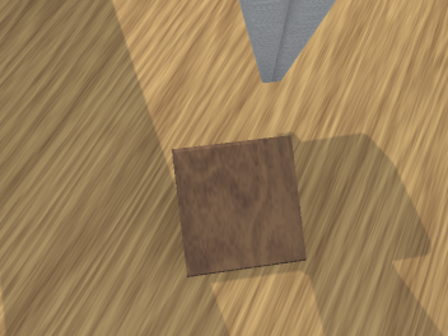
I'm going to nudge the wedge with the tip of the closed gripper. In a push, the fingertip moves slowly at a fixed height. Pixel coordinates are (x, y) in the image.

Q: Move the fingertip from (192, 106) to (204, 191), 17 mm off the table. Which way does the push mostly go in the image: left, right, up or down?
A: down

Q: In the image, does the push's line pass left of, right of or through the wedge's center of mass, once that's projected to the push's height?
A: Left of it

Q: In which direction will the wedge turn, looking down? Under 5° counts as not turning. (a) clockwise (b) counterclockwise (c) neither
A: b
